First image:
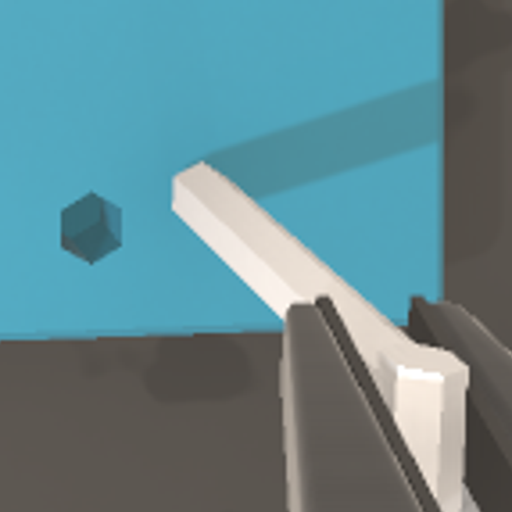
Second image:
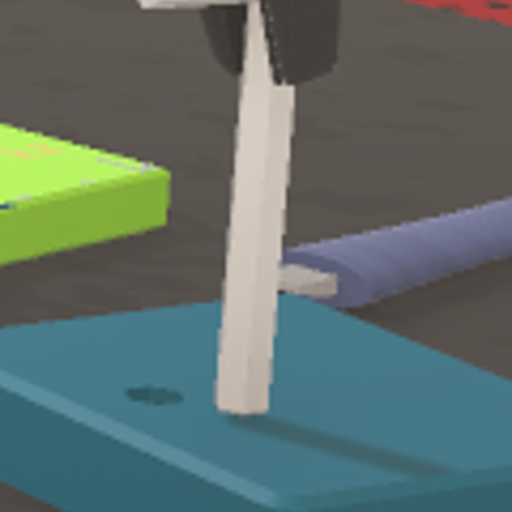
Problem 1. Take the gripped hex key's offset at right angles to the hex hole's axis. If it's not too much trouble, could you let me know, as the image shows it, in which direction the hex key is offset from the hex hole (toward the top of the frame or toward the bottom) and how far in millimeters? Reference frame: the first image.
Toward the top of the frame, 2.9 mm

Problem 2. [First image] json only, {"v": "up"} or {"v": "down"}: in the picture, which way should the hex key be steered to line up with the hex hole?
{"v": "down"}

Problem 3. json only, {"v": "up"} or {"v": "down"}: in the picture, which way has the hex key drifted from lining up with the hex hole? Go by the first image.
{"v": "up"}

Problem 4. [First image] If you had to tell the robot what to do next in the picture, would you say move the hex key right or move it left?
I'd say move it left.

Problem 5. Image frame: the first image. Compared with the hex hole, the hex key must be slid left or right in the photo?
Left
